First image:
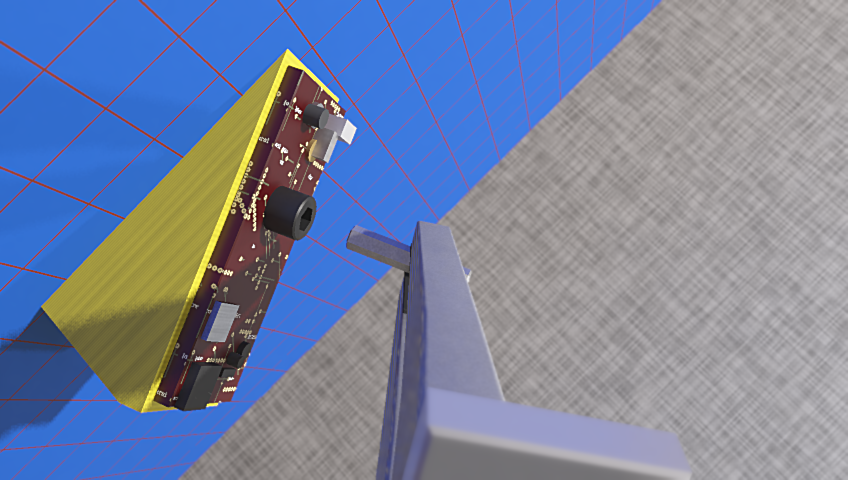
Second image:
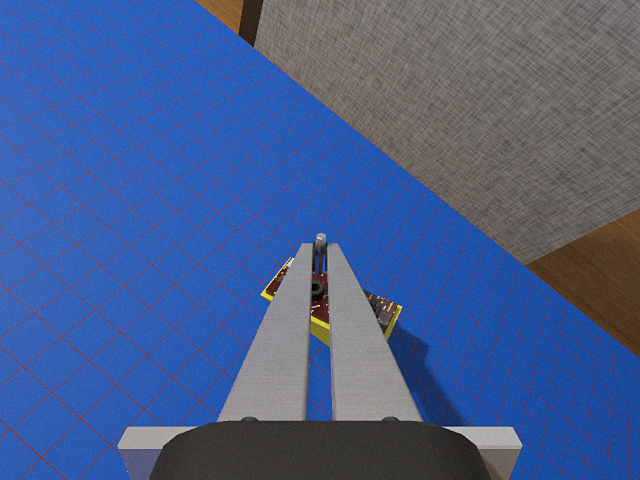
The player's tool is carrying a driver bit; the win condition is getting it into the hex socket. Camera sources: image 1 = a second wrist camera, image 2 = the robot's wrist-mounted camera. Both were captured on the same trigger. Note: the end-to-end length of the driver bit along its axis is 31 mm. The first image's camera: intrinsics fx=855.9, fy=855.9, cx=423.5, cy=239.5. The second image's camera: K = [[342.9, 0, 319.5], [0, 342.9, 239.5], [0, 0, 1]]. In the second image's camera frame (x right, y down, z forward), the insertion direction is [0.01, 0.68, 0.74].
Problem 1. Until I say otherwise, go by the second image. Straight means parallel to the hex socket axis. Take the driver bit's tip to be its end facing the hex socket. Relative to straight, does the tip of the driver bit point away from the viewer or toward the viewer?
toward
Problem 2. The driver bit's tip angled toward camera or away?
toward
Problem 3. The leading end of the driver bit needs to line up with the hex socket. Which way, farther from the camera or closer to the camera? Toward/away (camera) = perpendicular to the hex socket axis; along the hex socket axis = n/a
Closer
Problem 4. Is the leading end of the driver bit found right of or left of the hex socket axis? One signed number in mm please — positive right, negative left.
2.1
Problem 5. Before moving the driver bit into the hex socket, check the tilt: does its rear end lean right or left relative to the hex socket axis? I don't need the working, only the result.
Right
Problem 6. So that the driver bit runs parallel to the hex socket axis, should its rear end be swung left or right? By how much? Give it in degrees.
5° left
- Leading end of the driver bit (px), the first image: (350, 236)
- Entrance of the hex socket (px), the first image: (305, 219)
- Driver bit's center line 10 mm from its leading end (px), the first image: (388, 251)
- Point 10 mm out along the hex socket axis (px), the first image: (342, 233)
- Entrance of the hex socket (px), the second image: (315, 287)
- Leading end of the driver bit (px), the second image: (317, 272)
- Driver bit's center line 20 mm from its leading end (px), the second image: (320, 249)
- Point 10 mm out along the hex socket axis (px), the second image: (314, 277)
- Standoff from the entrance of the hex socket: 10.5 mm
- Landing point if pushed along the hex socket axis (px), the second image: (318, 282)
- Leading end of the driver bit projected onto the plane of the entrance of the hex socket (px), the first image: (311, 221)
